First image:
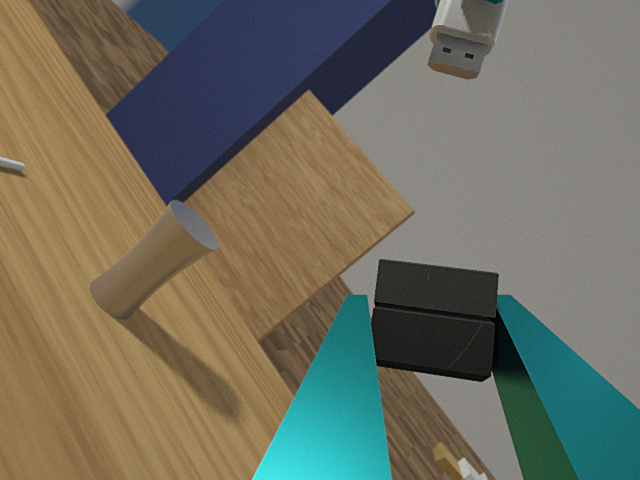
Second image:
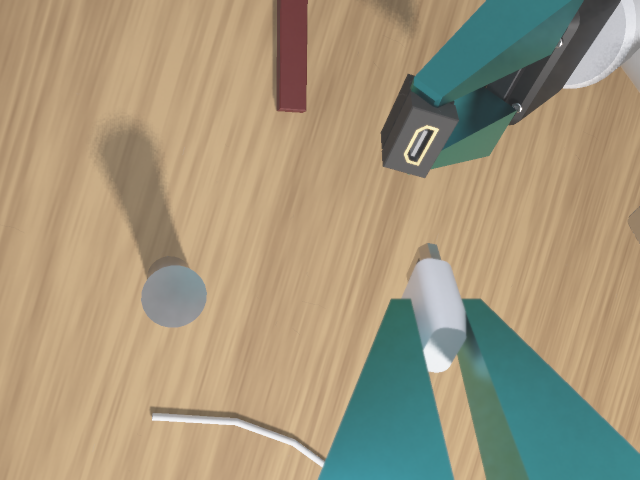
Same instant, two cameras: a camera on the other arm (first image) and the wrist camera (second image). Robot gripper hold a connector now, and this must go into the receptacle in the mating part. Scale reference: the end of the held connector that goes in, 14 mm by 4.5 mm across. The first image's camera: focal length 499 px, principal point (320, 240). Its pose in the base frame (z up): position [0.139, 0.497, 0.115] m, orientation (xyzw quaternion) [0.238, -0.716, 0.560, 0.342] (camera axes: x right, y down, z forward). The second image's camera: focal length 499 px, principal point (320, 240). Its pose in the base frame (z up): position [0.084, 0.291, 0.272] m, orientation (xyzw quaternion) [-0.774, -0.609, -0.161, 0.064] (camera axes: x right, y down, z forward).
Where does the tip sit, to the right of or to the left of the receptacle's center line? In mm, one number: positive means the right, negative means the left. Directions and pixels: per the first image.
-1
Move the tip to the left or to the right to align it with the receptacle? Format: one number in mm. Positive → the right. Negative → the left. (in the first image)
+1
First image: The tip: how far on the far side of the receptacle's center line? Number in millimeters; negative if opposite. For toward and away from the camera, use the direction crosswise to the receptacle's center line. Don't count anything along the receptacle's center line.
+5
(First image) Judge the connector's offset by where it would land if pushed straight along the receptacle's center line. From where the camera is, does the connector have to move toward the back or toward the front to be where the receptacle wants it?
front
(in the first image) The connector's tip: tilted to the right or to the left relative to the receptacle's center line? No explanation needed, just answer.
Left
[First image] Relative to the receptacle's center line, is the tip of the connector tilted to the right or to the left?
Left
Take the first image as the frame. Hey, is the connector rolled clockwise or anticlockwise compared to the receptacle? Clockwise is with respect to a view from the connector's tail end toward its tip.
Anticlockwise
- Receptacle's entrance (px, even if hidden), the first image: (434, 271)
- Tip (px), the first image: (452, 71)
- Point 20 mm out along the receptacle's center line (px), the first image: (442, 192)
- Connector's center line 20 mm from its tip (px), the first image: (471, 8)
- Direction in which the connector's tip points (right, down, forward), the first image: [-0.31, 0.93, -0.17]
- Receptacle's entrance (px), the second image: (419, 145)
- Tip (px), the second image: (419, 262)
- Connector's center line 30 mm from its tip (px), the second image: (439, 346)
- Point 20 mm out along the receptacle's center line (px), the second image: (424, 181)
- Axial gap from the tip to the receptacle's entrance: 56 mm
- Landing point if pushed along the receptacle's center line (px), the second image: (405, 141)
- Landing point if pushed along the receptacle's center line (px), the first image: (431, 273)
